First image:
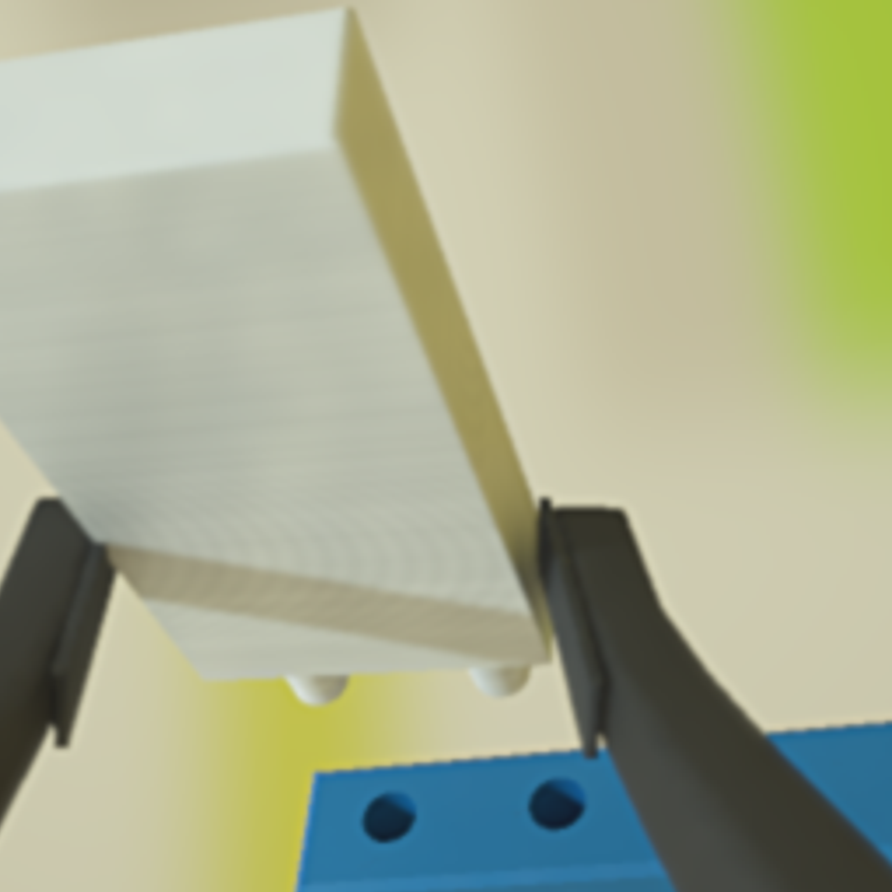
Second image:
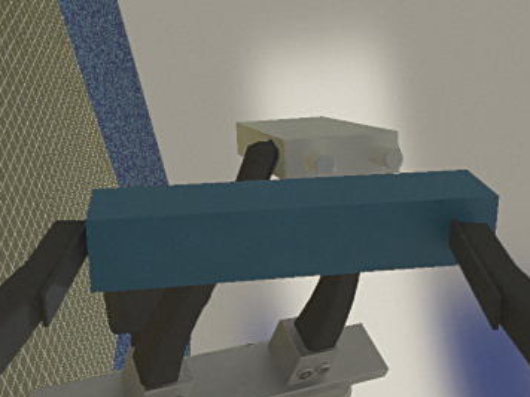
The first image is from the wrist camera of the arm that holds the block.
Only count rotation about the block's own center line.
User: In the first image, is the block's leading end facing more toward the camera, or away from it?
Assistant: Away
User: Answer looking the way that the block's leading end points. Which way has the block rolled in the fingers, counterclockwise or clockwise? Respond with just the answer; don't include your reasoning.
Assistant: Clockwise
